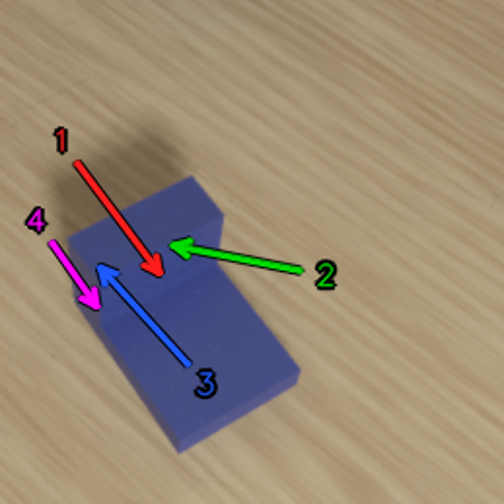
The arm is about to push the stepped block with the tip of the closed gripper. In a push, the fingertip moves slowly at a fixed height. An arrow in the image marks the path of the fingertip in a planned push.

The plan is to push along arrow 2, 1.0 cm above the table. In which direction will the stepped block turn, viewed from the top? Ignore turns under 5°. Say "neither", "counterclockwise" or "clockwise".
counterclockwise
